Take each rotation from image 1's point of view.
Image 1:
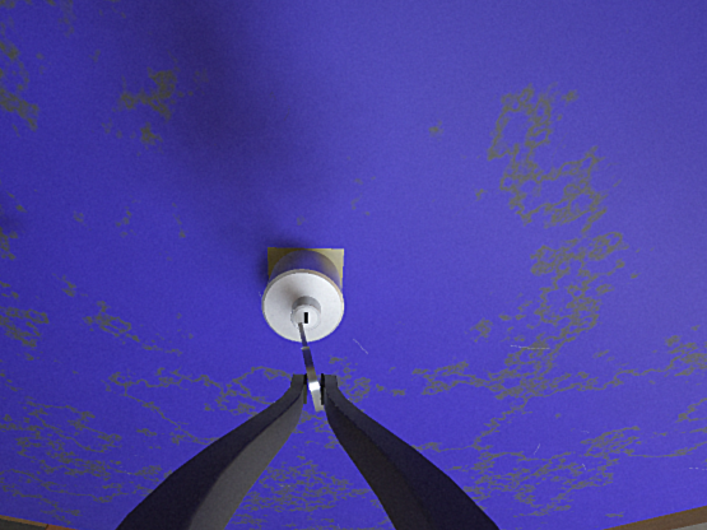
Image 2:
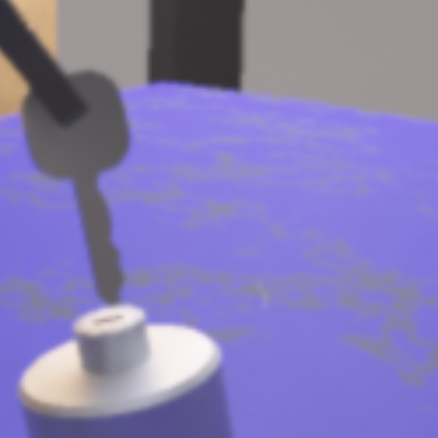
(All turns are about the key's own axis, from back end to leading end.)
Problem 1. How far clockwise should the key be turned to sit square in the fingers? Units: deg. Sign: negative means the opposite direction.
11

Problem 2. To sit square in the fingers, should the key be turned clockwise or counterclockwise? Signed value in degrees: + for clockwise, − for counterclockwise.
11
